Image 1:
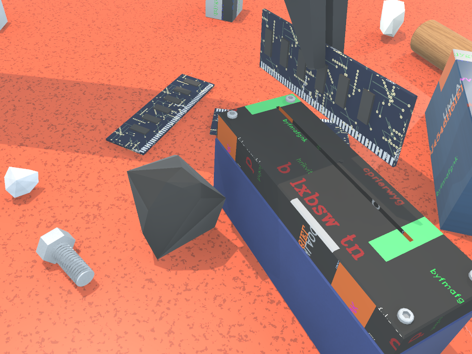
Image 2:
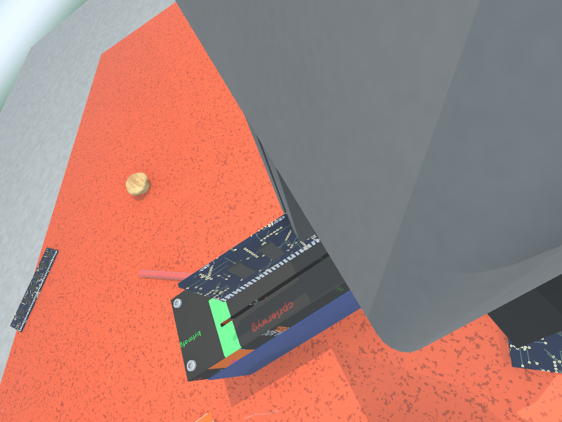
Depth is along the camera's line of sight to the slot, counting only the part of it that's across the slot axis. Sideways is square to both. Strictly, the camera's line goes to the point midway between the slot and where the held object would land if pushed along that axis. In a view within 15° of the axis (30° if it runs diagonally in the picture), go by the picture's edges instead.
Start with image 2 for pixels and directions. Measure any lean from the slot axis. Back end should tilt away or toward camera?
away
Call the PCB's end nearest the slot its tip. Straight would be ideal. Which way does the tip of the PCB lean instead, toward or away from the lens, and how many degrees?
Away from the lens, 2°
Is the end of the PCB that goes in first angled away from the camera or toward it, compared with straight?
away
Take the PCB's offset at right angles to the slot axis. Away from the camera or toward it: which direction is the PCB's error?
Toward the camera.
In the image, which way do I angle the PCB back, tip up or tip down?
Tip up
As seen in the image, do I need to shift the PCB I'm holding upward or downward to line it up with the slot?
downward
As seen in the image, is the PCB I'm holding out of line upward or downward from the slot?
upward
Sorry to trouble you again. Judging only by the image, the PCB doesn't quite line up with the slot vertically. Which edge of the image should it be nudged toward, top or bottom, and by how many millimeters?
Bottom, 17.2 mm
